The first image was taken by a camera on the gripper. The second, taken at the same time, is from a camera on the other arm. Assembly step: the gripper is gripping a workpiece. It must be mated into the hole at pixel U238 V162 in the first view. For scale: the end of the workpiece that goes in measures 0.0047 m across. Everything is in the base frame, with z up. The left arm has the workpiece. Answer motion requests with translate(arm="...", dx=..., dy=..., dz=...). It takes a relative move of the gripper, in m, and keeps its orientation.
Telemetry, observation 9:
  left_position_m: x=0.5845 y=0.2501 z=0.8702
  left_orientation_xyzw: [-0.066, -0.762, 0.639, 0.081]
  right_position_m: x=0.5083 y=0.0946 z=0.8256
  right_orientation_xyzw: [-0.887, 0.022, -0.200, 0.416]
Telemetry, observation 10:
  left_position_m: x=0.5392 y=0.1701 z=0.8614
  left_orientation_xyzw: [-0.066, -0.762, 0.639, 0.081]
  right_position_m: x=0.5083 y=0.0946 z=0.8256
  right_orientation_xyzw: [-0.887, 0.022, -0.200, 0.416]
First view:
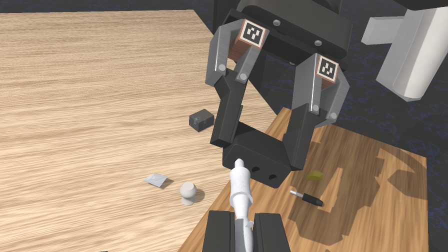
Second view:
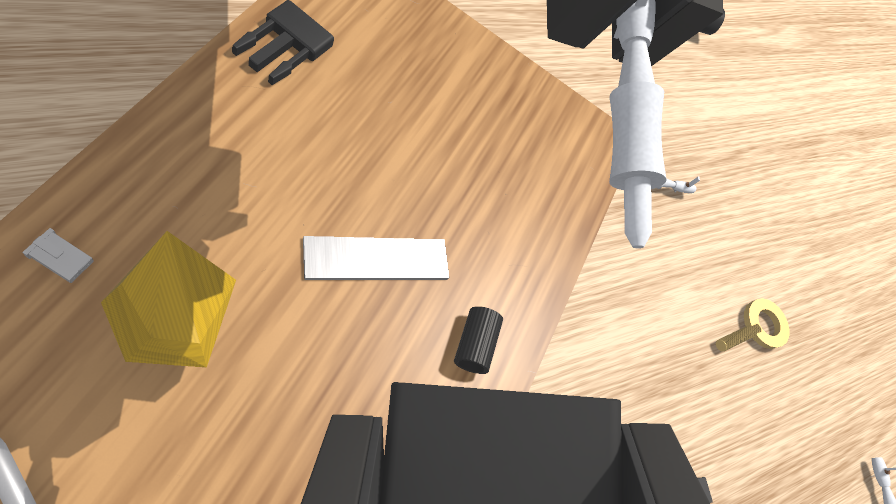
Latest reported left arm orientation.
[-0.066, -0.762, 0.639, 0.081]
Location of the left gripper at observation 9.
x=0.5845 y=0.2501 z=0.8702
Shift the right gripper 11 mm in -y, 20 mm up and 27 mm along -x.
translate(arm="right", dx=-0.0270, dy=-0.0110, dz=0.0200)
